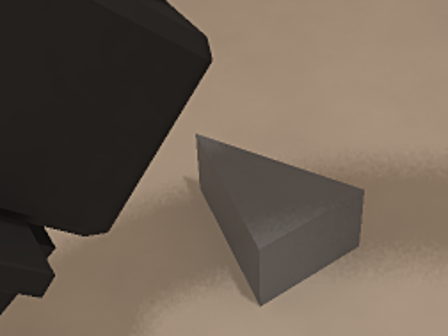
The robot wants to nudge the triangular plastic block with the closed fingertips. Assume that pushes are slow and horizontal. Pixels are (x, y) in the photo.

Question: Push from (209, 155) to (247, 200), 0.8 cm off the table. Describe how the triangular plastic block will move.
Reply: It slides, and turns counterclockwise by about 15° (seen from above).
